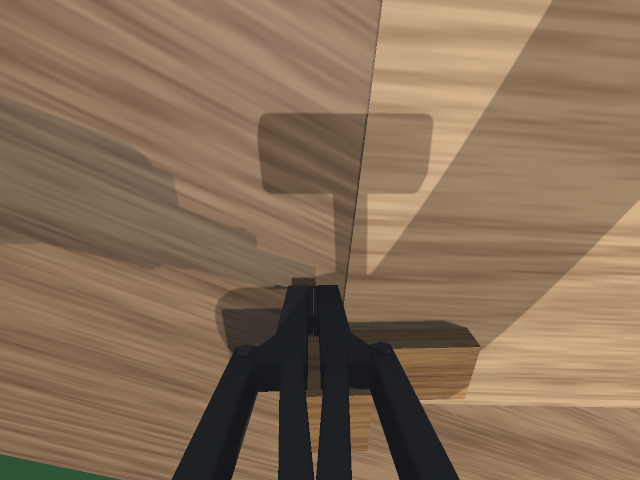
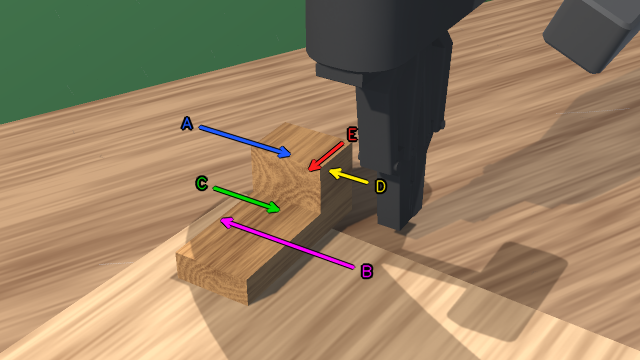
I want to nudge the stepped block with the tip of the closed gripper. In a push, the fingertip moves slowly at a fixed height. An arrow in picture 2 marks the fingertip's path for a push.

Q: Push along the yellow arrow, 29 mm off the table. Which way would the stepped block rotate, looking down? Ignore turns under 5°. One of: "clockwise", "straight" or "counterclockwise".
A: counterclockwise
